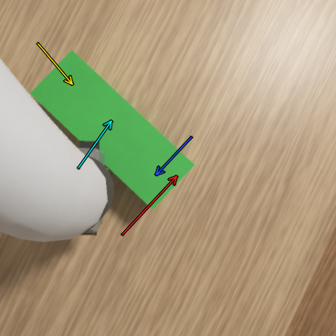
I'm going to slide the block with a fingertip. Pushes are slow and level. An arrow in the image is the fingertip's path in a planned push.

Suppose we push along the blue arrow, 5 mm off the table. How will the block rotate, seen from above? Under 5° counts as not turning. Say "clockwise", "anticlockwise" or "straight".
clockwise
